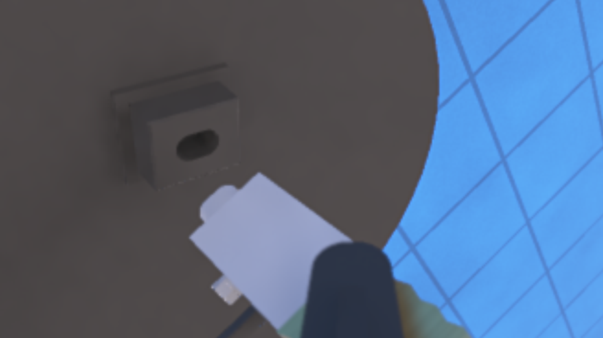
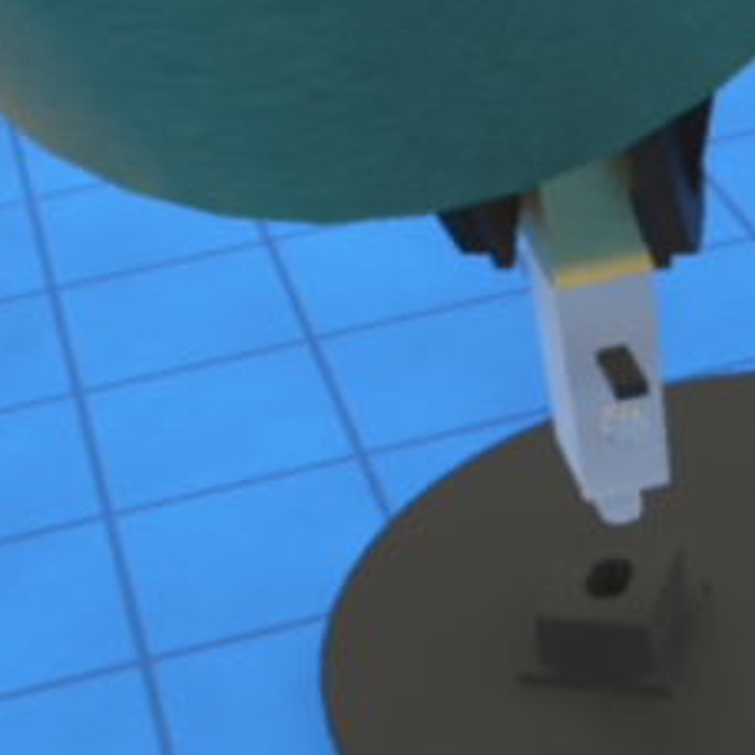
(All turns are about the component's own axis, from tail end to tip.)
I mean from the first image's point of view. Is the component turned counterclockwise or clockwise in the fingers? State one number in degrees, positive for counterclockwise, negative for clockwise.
+24

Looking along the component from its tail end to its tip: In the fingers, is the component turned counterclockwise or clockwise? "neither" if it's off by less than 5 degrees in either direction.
Counterclockwise
